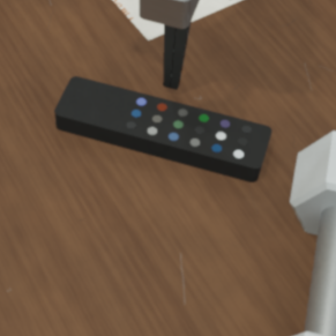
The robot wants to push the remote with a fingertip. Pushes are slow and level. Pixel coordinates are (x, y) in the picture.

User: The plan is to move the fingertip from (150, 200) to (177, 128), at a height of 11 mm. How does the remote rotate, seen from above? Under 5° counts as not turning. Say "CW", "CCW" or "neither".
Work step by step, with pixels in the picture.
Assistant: In the picture, it goes mostly up.
The center of mass is at (161, 128).
The push's line passes right of the center of mass.
Pushing up, right of the center of mass, turns it counterclockwise.
Answer: CCW
